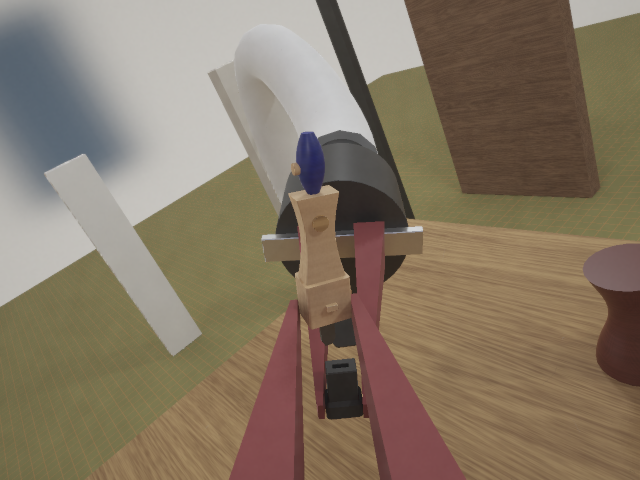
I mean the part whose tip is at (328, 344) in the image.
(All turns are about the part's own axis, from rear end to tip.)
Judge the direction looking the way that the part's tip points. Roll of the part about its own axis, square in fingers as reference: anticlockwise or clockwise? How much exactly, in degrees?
19 degrees anticlockwise
